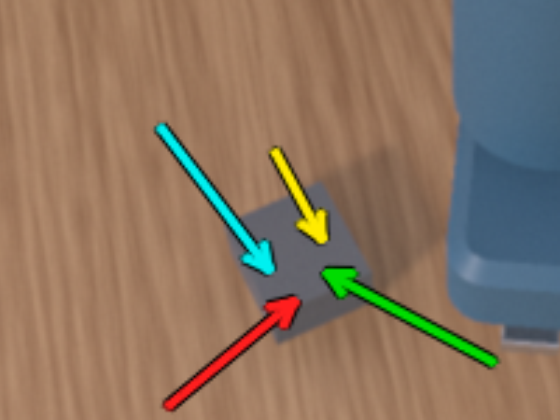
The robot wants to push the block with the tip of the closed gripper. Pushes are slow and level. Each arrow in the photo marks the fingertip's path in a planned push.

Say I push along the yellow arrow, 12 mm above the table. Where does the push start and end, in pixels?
From (275, 152) to (321, 238)

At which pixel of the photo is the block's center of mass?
(299, 262)

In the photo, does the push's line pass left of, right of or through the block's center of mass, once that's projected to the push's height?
Right of it

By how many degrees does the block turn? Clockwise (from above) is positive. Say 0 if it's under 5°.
35
